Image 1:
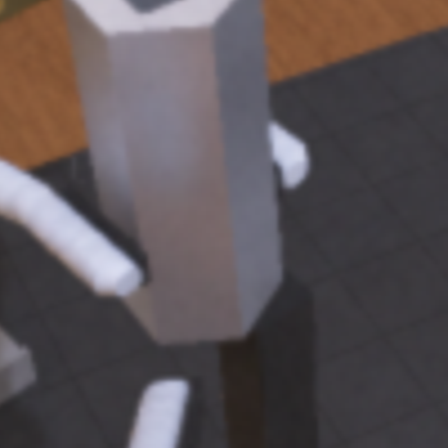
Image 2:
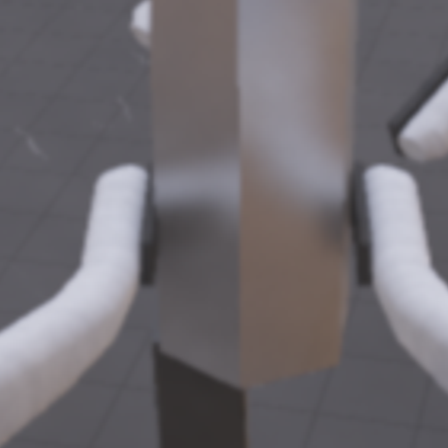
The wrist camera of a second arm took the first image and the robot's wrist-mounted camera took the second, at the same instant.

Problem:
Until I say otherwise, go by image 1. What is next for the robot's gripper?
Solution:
Turn the grasped hex adapter 8° anticlockwise, as seen from its upper end. Shift the grasped hex adapter 8 mm to the right. Then guide it straight on.

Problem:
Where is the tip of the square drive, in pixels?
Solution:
x=263, y=292

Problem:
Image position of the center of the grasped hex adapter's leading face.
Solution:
x=199, y=287

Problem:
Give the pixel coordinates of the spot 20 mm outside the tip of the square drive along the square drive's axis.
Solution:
x=256, y=175

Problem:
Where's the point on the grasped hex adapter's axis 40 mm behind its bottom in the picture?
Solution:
x=166, y=35

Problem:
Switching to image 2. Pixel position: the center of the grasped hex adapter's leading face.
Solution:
x=255, y=330

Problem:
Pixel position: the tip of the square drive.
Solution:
x=198, y=315

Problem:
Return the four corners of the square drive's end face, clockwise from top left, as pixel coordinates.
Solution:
x=156, y=291, x=243, y=289, x=243, y=340, x=150, y=342

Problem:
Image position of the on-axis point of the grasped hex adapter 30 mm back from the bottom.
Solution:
x=255, y=65

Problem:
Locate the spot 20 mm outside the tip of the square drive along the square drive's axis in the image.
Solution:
x=189, y=149

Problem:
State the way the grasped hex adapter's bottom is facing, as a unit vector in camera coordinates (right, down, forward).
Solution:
[0.00, 0.89, 0.45]

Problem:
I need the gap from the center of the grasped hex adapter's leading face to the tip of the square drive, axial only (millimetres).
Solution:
1 mm

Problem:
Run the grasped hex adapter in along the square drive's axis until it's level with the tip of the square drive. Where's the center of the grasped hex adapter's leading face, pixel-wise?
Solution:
x=256, y=341

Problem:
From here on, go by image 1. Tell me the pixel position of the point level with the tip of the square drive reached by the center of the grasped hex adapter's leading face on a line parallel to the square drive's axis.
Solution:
x=200, y=295

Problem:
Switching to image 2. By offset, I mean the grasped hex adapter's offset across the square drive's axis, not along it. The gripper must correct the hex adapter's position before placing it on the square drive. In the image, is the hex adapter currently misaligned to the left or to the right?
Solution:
To the right

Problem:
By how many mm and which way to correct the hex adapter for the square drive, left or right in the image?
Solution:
6 mm left
